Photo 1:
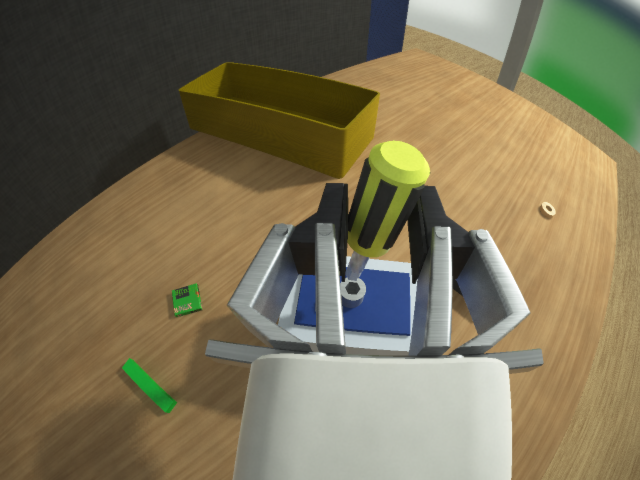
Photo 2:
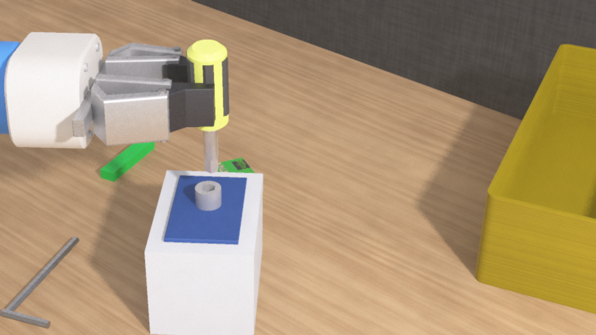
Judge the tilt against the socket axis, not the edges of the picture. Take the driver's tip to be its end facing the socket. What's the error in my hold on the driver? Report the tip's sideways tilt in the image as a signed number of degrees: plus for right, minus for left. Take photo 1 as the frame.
-6°
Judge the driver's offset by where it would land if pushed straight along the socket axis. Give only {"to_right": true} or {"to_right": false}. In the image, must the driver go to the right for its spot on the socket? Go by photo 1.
{"to_right": true}
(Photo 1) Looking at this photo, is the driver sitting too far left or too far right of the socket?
It's sitting too far left.
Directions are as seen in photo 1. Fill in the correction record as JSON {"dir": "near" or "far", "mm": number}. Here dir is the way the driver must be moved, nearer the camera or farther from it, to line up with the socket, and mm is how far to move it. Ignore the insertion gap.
{"dir": "near", "mm": 2.0}
